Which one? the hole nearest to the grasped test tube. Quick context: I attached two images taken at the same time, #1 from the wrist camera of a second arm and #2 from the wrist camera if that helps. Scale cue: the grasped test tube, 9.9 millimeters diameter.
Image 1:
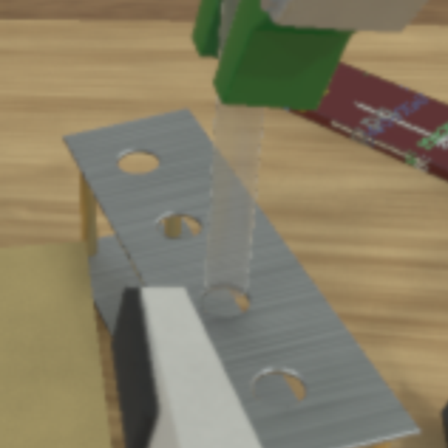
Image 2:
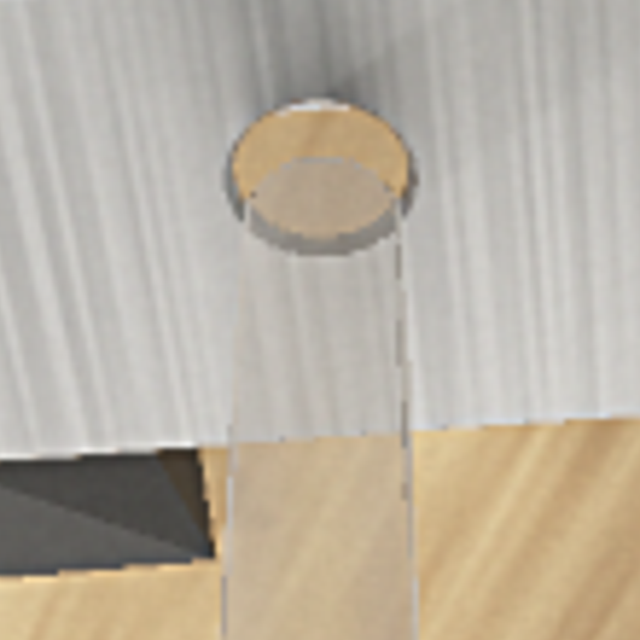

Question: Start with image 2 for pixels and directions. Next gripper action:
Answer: It's lined up and straight, so slide it straight in.

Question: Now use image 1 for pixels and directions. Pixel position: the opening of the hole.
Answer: (225, 299)

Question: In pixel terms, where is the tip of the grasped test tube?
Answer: (225, 287)

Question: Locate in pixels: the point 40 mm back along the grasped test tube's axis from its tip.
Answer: (236, 148)

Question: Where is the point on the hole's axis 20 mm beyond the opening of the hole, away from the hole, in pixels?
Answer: (230, 234)

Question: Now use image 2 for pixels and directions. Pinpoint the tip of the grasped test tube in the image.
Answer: (323, 214)

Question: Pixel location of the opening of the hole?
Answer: (320, 180)

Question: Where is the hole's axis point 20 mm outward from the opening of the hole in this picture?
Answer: (318, 387)

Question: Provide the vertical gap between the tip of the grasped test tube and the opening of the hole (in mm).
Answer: 4 mm

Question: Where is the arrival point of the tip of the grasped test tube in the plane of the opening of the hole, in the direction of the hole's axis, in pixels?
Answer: (323, 179)

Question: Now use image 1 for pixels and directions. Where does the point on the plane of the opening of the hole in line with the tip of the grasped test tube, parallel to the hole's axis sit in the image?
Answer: (224, 299)
